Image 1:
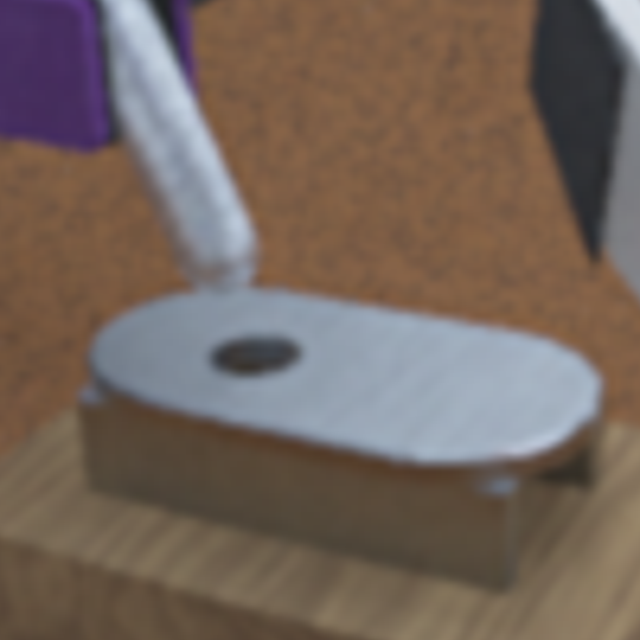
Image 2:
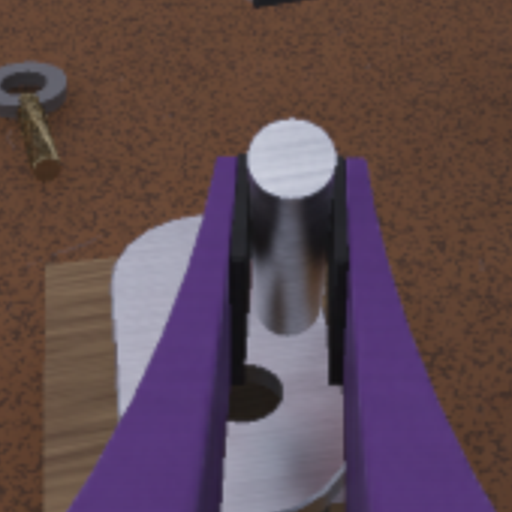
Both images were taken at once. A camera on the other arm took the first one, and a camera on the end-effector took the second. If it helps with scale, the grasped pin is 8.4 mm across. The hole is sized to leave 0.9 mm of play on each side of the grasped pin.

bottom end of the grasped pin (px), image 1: (234, 289)
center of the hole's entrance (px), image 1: (255, 355)
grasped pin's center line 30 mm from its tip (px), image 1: (111, 24)
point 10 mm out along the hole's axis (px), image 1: (248, 270)
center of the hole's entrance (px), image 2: (243, 392)
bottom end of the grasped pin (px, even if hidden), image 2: (287, 313)
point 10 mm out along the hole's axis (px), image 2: (243, 333)
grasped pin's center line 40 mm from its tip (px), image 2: (291, 173)
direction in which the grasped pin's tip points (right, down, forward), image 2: [-0.06, 0.54, 0.84]
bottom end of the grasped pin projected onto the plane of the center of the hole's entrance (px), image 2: (286, 375)
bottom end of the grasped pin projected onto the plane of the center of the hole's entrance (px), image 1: (242, 381)
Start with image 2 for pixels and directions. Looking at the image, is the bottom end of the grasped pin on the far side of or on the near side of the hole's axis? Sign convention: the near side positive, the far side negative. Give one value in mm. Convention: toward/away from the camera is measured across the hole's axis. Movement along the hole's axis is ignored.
-2.9
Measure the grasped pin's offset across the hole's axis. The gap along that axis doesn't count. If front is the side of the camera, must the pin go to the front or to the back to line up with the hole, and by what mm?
To the front, 2.9 mm.
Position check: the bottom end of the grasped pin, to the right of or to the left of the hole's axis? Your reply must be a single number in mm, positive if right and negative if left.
5.5
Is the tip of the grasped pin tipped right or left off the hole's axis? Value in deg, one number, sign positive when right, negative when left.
1
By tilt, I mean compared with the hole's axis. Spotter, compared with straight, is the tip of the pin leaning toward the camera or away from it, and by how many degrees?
Away from the camera, 29°
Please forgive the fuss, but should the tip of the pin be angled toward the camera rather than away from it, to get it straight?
Yes
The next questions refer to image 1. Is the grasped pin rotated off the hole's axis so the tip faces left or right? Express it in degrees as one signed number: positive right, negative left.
20
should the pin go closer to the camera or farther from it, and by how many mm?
farther from the camera, 6.0 mm
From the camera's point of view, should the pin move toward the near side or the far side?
Toward the far side.
